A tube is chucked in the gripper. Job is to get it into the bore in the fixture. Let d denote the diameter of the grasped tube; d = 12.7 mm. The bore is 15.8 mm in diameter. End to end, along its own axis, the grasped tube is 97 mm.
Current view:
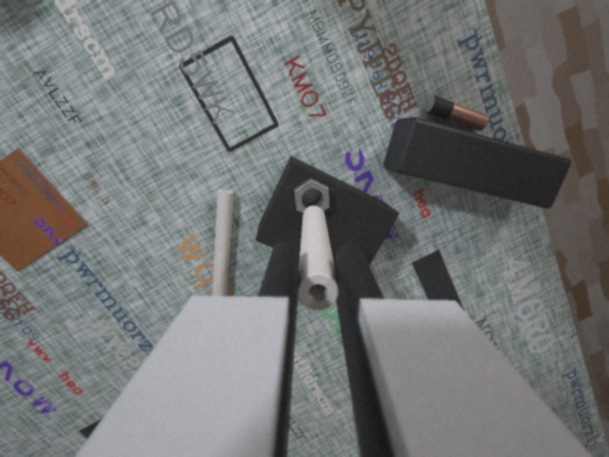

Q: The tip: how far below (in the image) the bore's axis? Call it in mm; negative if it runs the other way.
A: 1.7
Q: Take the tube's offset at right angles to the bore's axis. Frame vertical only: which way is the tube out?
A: Toward the bottom
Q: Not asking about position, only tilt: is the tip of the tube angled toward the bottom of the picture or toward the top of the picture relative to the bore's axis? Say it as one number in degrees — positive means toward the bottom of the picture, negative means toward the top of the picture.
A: 1
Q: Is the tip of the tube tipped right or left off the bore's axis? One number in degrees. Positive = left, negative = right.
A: -5
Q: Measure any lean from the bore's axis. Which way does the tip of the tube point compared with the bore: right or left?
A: Right
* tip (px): [313, 216]
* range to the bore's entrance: 23.3 cm
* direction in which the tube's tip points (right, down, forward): [-0.01, -0.28, 0.96]
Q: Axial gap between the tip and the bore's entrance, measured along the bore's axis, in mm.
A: Hard to tell when looking along the axis: about 25 to 49 mm. A side view would help.
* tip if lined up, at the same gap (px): [319, 213]
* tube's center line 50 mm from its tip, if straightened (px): [325, 244]
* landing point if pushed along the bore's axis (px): [308, 201]
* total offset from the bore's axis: 3.6 mm
